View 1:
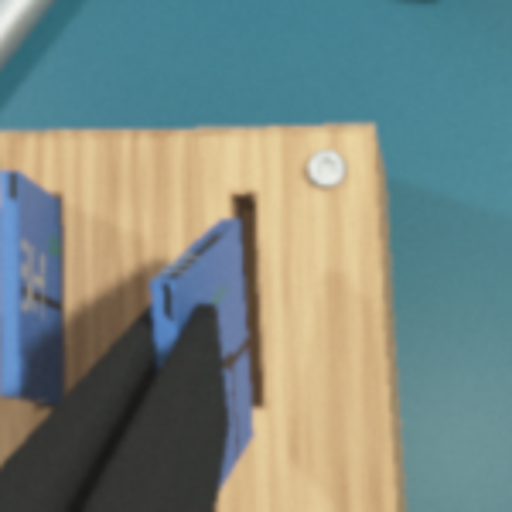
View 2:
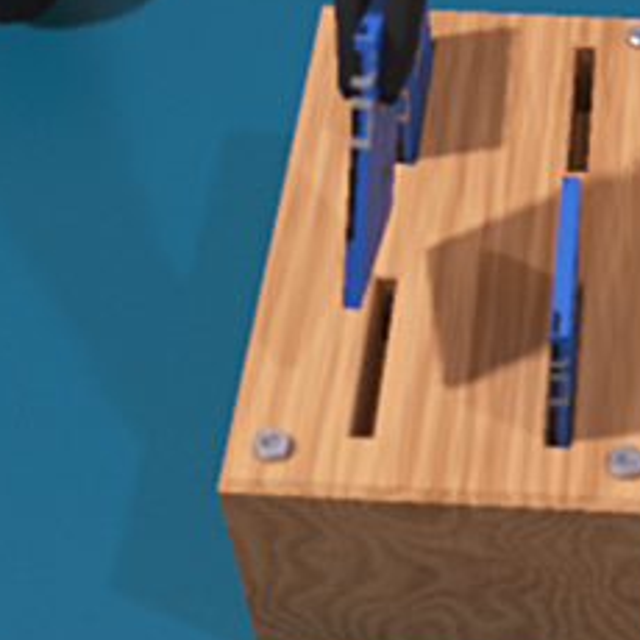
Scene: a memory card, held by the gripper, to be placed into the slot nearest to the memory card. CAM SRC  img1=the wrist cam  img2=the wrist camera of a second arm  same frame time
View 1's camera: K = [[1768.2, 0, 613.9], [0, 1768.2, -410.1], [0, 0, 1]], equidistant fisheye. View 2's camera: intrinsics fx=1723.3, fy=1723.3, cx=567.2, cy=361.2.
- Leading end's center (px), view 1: [237, 328]
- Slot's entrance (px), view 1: [245, 299]
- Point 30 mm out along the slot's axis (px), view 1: [210, 270]
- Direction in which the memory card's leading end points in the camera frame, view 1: [-0.02, 0.17, 0.98]
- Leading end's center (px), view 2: [368, 256]
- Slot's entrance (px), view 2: [374, 352]
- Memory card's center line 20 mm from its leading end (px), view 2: [377, 98]
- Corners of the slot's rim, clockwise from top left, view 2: [375, 274], [398, 275], [373, 436], [349, 435]
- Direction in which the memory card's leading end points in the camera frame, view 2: [-0.11, 0.83, 0.54]
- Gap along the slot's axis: 12.2 mm
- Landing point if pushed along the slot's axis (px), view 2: [376, 324]
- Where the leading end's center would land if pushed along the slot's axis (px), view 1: [250, 336]

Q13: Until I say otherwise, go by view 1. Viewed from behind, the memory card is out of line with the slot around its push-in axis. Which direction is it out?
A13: Clockwise

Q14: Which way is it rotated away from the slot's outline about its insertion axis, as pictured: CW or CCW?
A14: CW

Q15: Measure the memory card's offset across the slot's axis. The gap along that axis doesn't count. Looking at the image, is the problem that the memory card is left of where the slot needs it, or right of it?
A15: It's right of it.

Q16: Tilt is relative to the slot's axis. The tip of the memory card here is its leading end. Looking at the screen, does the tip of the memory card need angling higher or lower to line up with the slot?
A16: Lower

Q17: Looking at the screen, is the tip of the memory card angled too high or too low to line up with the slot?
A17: Too high

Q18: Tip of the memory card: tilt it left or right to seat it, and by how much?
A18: Left by 3°

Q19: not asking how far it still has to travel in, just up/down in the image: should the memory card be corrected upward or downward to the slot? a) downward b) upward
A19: b

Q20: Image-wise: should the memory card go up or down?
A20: Up
